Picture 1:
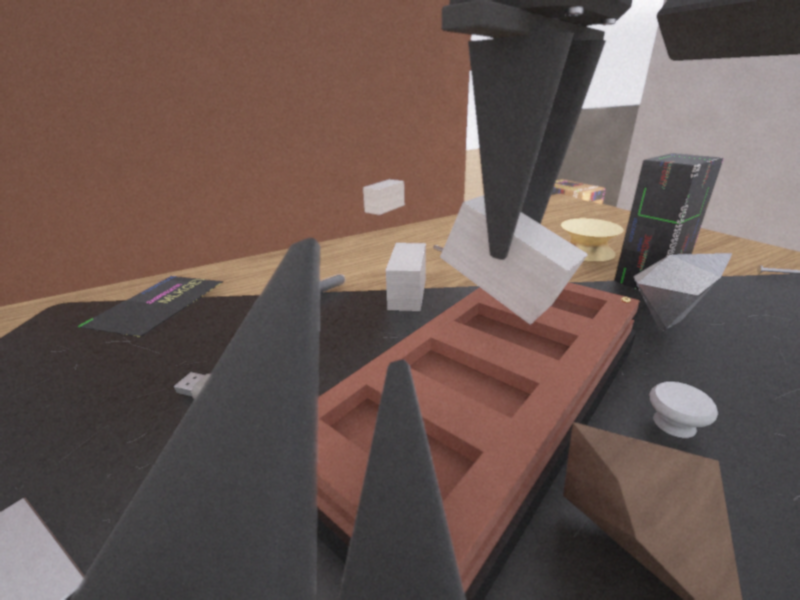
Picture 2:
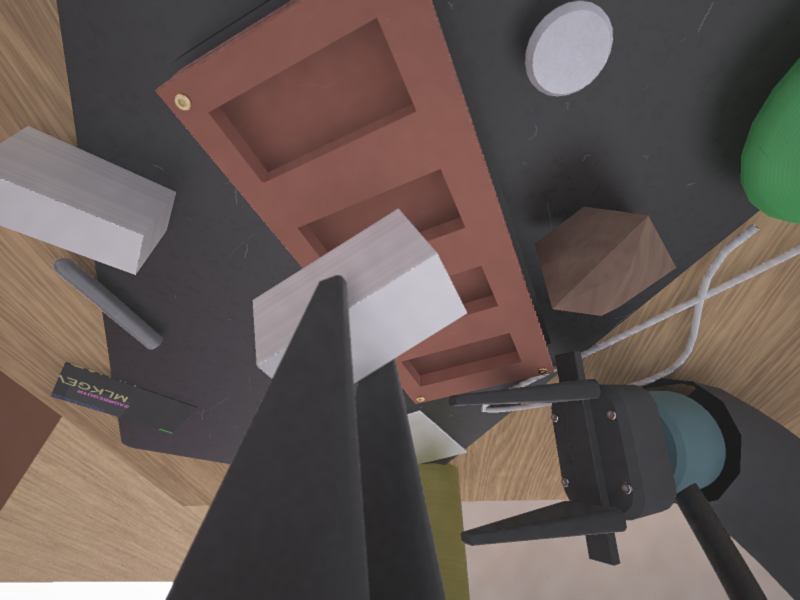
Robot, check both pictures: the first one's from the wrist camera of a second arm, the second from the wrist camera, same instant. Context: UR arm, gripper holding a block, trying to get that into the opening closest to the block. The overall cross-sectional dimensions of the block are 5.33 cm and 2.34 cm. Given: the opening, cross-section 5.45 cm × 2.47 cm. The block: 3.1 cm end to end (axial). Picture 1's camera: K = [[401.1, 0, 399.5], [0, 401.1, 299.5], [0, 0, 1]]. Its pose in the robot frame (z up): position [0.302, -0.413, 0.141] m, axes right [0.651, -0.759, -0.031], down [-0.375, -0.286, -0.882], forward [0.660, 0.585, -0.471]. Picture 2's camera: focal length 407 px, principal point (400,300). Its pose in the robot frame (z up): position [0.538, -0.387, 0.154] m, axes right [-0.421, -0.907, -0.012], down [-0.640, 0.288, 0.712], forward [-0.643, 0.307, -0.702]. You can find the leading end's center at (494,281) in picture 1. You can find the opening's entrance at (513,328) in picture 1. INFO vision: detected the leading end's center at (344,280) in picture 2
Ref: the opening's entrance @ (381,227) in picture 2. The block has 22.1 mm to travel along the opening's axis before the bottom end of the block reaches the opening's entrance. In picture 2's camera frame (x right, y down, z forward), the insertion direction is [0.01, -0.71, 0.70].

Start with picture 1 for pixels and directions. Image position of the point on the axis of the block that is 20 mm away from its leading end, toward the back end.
(513,247)
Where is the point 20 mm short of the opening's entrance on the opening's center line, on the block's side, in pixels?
(518,291)
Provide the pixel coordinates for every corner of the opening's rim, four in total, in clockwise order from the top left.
(453,320), (478,302), (579,335), (558,360)
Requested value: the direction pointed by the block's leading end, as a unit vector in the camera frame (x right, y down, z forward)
[-0.27, 0.72, 0.64]
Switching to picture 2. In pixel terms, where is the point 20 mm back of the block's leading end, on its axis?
(359,314)
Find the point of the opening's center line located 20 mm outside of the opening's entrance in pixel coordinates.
(378,264)
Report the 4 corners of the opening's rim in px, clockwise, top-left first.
(297,227), (440,168), (465,227), (333,274)
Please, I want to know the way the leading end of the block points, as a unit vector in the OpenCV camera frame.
[-0.32, -0.54, 0.78]
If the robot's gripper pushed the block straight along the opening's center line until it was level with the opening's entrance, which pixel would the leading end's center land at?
(350,239)
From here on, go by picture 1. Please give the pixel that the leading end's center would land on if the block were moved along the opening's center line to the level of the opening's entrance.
(491,320)
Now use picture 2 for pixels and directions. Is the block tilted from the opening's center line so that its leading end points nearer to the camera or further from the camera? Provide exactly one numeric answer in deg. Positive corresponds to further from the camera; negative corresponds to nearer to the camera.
13.9
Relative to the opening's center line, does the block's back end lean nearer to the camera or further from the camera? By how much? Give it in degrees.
nearer, 13.9 degrees
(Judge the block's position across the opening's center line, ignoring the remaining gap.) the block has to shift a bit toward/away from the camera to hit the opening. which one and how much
toward, 6.9 mm
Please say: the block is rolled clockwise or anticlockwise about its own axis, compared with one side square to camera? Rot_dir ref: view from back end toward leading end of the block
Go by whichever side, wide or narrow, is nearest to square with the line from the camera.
anticlockwise
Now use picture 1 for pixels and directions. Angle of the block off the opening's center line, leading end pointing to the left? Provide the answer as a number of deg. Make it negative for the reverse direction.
20.5
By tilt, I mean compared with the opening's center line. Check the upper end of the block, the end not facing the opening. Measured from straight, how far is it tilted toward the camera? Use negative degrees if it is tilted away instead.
8.2°
